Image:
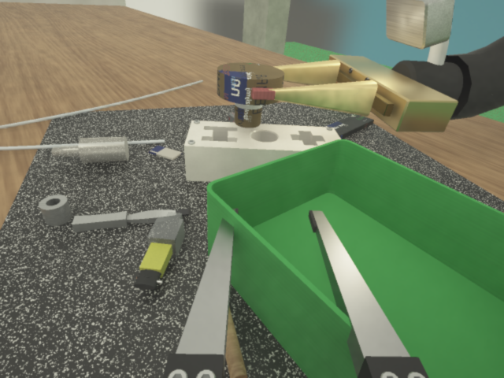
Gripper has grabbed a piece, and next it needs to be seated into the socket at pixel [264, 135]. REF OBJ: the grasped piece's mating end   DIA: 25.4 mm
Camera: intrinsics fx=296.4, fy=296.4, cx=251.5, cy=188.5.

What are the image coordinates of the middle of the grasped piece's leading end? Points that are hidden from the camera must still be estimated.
[247, 122]
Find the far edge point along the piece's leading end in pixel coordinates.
[248, 118]
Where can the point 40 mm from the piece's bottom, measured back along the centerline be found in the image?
[250, 79]
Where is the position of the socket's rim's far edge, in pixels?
[264, 130]
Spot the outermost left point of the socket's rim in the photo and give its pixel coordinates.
[250, 134]
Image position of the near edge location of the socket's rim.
[264, 141]
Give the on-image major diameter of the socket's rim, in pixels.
27 px
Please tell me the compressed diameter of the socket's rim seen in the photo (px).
11 px
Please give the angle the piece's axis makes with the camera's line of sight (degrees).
68 deg
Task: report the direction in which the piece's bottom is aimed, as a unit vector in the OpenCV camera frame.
[-0.07, 0.82, 0.57]
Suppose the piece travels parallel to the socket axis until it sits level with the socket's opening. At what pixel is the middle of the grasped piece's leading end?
[247, 129]
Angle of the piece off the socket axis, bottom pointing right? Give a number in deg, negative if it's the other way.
0
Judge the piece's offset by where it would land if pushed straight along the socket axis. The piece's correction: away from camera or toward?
Toward the camera.
